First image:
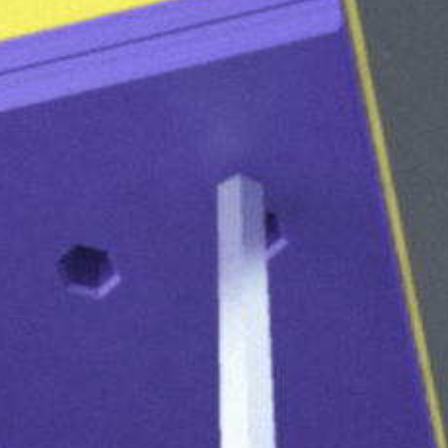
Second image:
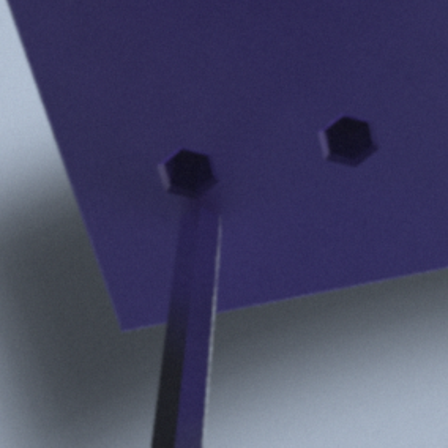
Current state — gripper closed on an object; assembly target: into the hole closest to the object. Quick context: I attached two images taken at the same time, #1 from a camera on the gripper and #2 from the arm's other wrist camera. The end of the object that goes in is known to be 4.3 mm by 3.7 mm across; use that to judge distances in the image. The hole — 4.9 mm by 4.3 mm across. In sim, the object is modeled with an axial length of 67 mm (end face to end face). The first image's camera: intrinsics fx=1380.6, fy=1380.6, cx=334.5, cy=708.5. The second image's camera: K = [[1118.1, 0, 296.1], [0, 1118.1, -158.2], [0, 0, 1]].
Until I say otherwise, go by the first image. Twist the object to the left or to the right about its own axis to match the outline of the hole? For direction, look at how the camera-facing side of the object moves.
left
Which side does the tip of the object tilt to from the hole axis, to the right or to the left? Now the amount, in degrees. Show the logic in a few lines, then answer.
Tip at [240, 194]
20 mm back along its center line: [245, 353]
If it were straight, that would be at [245, 352]
The difference has a component of 0.2 px to the right
At about 13.07 px/mm, that's 0.2 / 13.07 = 0.0 mm
Its tail end leans asin(0.0 / 20) = 0° that way
Final answer: 0°
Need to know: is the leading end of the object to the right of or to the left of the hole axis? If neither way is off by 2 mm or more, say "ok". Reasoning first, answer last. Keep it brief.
Tip at [240, 194], hole at [255, 235]
Gap along the axis ≈ 1.1 mm
Pushed straight in, it lands at [240, 186]
Its miss has a component of 13.5 px to the left
Scale that way ≈ 11.53 px/mm
Offset = 13.5 / 11.53 = 1.2 mm
Final answer: ok
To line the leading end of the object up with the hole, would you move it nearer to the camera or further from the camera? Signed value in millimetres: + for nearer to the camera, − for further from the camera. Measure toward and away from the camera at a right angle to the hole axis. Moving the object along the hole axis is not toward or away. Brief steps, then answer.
The first image: tip at [240, 194], hole at [255, 235]
The second image: tip at [200, 224], hole at [188, 173]
Let g be the gap along the axis, d the offset away from the first image's camera, and s the offset to the right in the first image
s ≈ -1.2 mm
In the first image it looks -3.3 mm out along the axis: 0.59 g + 0.81 d + 0.01 s = -3.3
In the second image it looks 4.5 mm out along the axis: 0.58 g - 0.81 d + 0.1 s = 4.5
Solving: g = 1.1 mm, d = -4.9 mm
Final answer: -4.9
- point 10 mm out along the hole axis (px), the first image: [258, 308]
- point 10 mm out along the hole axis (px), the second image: [179, 243]
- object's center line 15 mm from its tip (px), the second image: [188, 342]
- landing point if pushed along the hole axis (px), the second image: [201, 216]
